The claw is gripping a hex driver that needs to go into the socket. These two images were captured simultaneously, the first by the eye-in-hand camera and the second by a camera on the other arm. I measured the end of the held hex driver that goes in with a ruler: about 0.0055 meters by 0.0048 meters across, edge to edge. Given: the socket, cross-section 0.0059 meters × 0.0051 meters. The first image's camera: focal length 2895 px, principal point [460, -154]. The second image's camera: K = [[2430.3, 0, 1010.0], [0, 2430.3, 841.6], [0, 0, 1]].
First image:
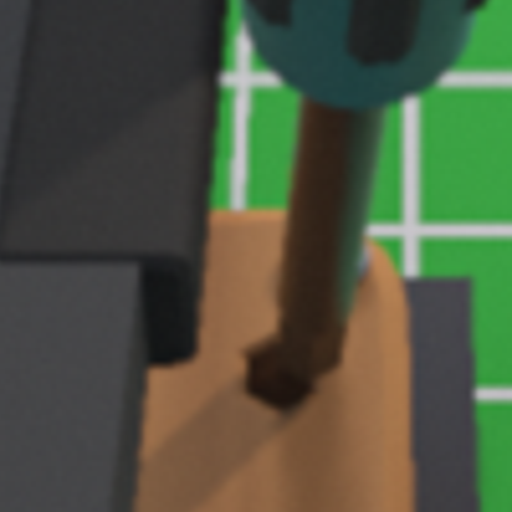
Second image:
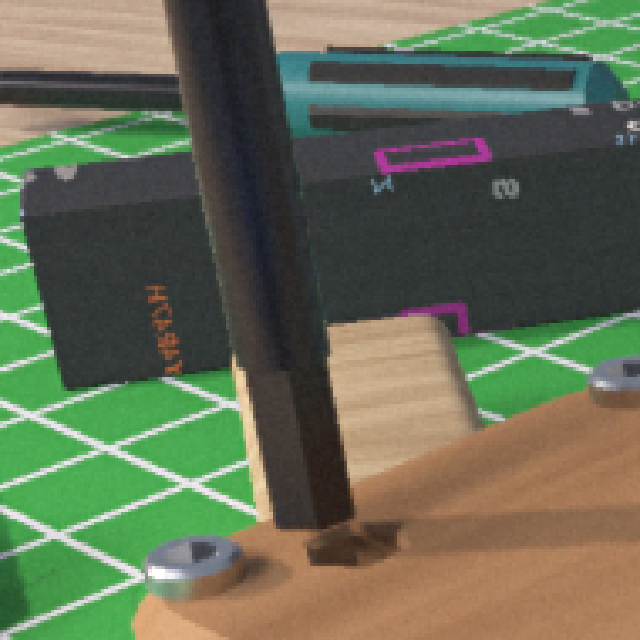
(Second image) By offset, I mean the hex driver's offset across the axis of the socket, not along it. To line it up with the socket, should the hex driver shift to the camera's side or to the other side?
the camera's side
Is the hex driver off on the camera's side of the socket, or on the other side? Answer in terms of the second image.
the other side
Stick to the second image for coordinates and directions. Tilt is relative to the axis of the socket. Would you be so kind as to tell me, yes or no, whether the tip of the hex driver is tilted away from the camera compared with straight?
No
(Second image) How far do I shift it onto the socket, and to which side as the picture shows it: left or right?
2.2 mm to the right
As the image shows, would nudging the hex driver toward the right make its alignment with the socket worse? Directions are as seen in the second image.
No
